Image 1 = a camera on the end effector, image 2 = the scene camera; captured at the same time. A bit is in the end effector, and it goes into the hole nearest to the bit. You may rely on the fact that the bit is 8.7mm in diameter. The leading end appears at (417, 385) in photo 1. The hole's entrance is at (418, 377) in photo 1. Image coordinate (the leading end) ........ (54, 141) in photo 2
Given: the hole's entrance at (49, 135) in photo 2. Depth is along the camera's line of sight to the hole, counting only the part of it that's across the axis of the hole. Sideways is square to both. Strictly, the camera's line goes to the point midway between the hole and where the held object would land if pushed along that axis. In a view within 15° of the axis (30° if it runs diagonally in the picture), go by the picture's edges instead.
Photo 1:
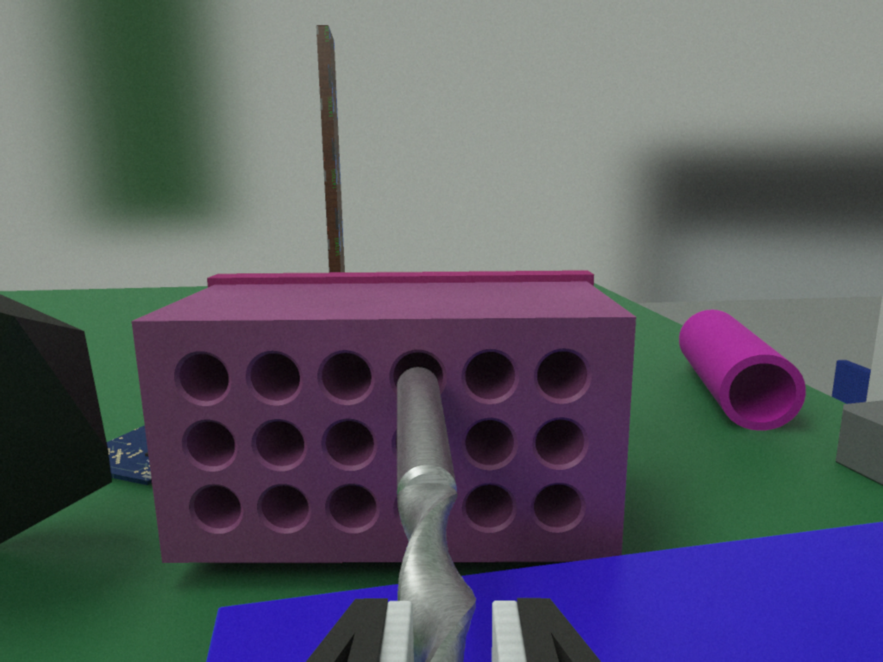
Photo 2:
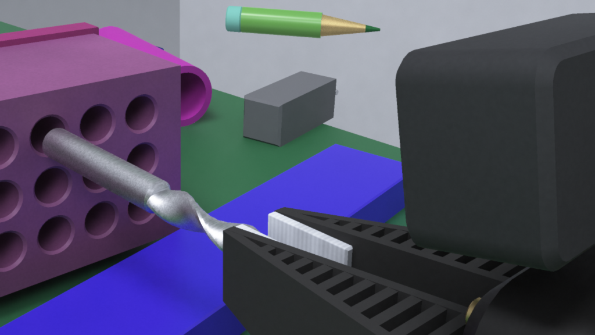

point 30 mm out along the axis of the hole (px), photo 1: (409, 431)
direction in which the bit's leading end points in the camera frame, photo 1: [-0.07, -0.28, 0.96]
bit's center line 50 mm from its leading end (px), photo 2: (178, 208)
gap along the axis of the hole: 2 mm
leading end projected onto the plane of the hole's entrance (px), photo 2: (50, 139)
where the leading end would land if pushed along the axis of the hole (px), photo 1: (418, 382)

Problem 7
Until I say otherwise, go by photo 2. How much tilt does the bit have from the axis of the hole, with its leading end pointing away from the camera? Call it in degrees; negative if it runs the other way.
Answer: -5.5

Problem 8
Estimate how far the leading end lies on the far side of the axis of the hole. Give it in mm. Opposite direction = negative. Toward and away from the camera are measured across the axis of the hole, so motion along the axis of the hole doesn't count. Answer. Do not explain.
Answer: 1

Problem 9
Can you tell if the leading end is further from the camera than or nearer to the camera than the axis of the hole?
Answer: further

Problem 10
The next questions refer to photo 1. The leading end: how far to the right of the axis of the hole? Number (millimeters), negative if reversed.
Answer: 0
